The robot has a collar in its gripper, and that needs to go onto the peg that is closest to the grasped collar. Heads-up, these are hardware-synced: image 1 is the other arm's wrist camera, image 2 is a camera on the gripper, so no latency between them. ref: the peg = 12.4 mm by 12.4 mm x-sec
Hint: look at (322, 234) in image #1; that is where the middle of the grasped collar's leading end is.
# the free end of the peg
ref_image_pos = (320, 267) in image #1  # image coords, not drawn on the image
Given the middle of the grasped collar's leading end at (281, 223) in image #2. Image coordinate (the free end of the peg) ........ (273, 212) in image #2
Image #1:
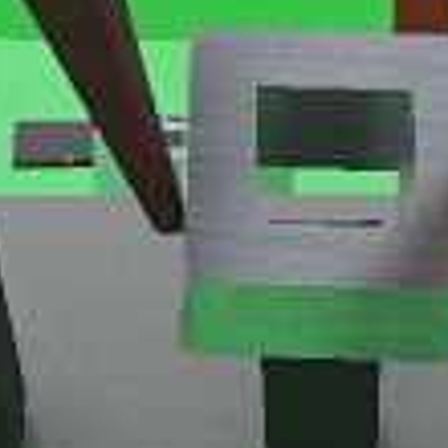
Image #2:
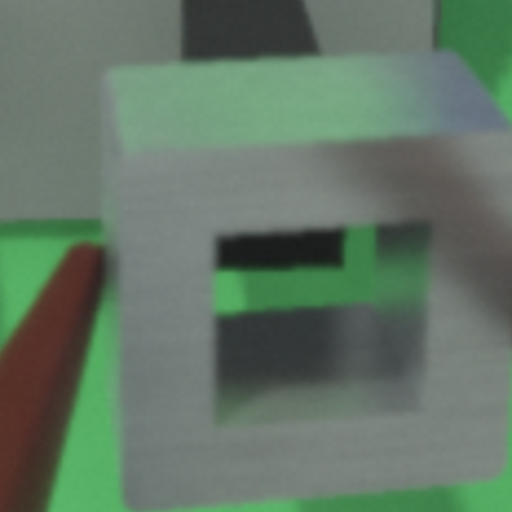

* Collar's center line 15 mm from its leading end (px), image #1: (334, 159)
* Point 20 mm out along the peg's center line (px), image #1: (319, 168)
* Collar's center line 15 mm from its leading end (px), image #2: (319, 320)
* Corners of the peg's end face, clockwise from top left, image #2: (215, 160), (333, 157), (330, 262), (215, 265)
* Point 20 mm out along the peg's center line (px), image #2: (299, 340)
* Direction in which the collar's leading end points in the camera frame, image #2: [-0.16, -0.28, 0.95]
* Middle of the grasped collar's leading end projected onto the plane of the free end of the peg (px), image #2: (276, 197)
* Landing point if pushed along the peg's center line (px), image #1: (322, 256)

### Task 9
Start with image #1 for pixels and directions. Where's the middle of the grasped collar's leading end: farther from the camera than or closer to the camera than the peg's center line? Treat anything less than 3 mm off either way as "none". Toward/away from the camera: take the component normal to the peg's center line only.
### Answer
none

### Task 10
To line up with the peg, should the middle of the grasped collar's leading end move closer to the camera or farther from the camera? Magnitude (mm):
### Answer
Closer, 1.3 mm

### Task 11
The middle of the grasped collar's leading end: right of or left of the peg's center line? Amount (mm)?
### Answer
Right, 0.2 mm

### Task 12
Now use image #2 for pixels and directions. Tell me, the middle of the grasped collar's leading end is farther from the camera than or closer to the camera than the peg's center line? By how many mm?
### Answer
Closer, 1.2 mm
